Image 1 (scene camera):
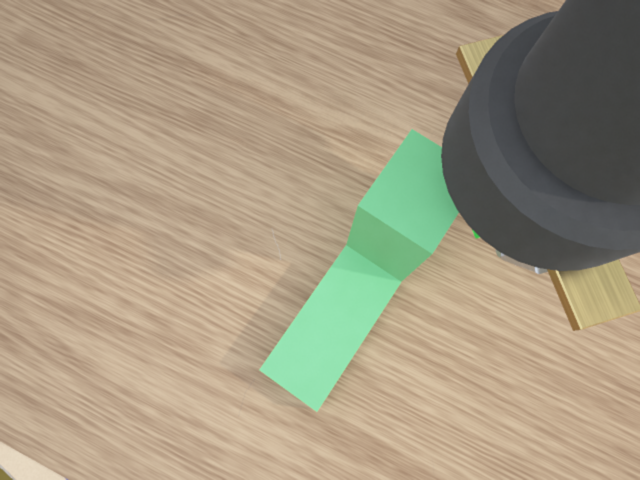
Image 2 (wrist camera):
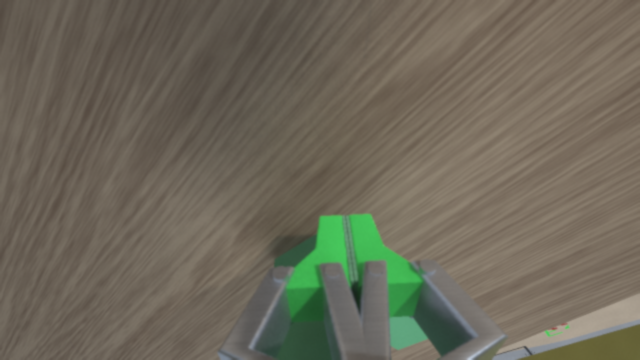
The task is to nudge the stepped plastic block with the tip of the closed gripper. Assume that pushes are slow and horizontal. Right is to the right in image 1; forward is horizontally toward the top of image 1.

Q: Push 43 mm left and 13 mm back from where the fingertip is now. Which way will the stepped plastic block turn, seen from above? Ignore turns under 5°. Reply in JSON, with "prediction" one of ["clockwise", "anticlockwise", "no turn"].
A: {"prediction": "anticlockwise"}
